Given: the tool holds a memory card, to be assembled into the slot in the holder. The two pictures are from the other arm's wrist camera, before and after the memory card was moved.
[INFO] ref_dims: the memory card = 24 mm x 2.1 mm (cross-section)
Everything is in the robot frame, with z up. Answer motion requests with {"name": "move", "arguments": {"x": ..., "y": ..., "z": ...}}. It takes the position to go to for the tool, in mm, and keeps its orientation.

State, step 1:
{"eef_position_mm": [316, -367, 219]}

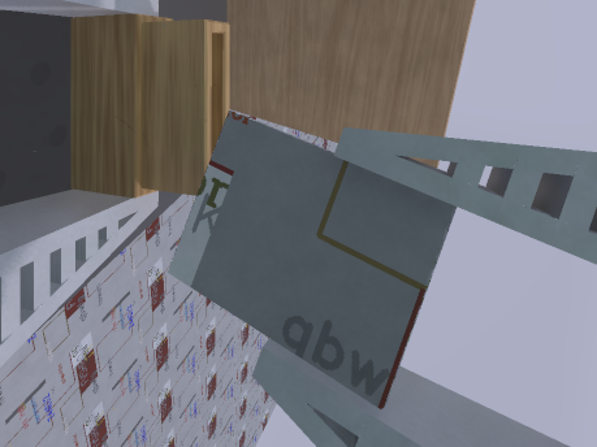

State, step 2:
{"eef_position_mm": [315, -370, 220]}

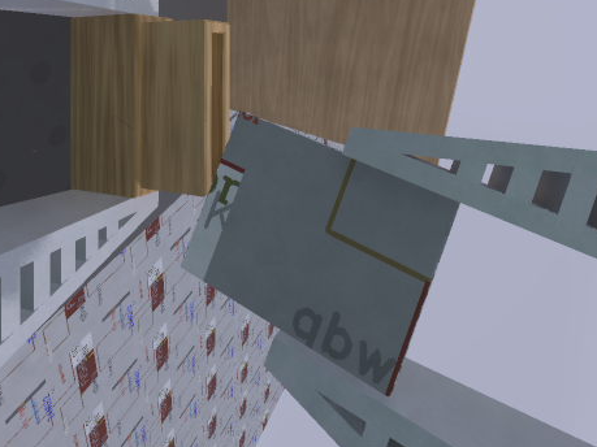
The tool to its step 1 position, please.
{"name": "move", "arguments": {"x": 316, "y": -367, "z": 219}}

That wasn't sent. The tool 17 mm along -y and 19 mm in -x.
{"name": "move", "arguments": {"x": 296, "y": -387, "z": 220}}
